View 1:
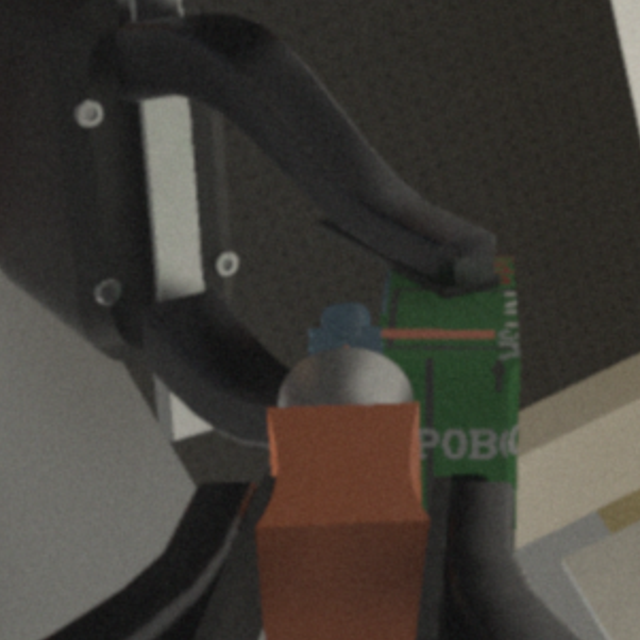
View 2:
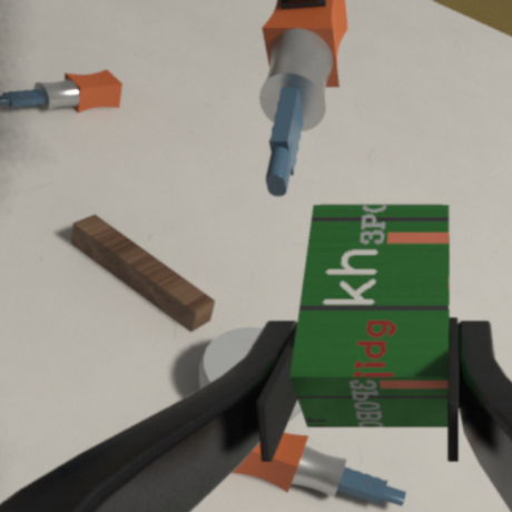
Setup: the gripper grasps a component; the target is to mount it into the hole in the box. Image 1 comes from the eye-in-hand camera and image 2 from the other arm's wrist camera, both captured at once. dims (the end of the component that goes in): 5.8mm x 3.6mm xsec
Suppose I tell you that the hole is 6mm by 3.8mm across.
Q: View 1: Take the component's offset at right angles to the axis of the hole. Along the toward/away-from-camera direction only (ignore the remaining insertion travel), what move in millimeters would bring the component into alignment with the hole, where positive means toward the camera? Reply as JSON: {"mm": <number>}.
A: {"mm": -22.7}

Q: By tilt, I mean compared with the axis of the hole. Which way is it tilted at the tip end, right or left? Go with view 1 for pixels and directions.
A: left

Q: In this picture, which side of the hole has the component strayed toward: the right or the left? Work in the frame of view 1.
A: It has strayed toward the left.

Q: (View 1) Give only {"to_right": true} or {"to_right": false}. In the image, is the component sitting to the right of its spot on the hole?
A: {"to_right": false}

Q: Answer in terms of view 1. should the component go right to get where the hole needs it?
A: yes
